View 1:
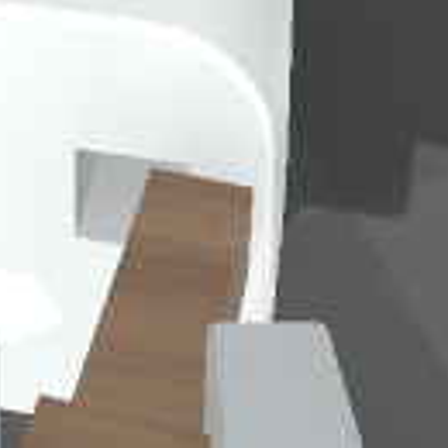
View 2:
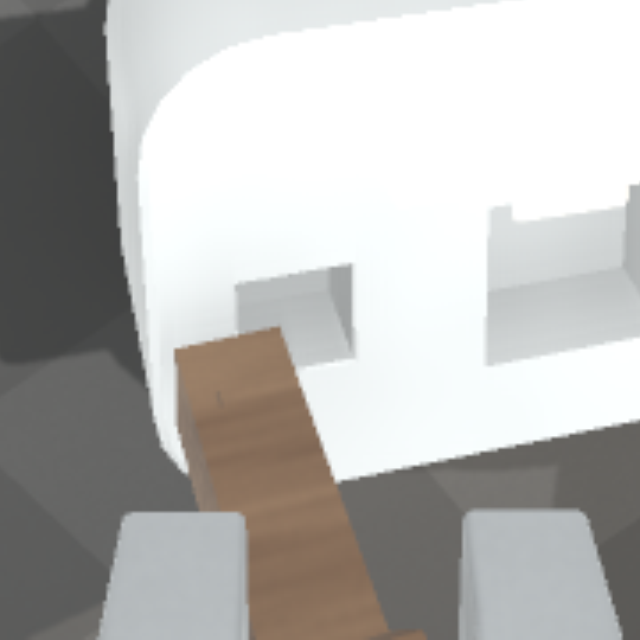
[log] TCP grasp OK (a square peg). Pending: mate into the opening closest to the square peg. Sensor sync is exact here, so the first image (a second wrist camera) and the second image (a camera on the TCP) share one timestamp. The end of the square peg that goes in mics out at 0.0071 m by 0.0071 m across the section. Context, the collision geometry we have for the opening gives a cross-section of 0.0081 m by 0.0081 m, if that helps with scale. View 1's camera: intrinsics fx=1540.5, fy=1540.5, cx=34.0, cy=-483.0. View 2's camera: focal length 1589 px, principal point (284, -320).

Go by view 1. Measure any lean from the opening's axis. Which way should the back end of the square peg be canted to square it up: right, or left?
It should be canted right.
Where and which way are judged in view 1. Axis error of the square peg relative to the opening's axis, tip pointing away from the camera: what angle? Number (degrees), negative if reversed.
6
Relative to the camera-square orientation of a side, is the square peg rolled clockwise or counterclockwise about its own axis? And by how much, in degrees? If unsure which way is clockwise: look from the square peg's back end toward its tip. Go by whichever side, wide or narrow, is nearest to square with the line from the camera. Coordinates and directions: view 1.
11° counterclockwise
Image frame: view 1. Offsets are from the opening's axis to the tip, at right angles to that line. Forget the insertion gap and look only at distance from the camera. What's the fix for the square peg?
Move it away from the camera.
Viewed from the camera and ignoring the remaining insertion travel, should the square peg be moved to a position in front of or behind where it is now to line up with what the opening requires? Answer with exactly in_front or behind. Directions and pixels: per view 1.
behind
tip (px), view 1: (199, 221)
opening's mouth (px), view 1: (130, 203)
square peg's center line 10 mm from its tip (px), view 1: (170, 324)
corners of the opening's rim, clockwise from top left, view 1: (74, 150), (187, 166), (186, 257), (76, 239)
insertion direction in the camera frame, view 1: [0.22, -0.33, 0.92]
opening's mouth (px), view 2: (296, 324)
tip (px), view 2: (227, 375)
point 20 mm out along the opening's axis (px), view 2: (375, 571)
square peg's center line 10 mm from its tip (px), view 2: (268, 505)
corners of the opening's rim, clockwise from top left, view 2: (235, 286), (352, 265), (354, 360), (240, 381)
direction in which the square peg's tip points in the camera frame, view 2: [-0.28, -0.42, 0.86]
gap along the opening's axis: 2.1 mm
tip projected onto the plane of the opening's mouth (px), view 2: (221, 353)
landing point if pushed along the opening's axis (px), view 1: (203, 199)
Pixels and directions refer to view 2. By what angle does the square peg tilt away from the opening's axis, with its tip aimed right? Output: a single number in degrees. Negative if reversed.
-2
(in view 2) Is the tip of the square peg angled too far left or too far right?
Too far left
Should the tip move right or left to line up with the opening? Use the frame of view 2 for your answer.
right
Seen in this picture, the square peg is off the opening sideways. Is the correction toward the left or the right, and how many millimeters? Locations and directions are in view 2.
Toward the right, 5.4 mm
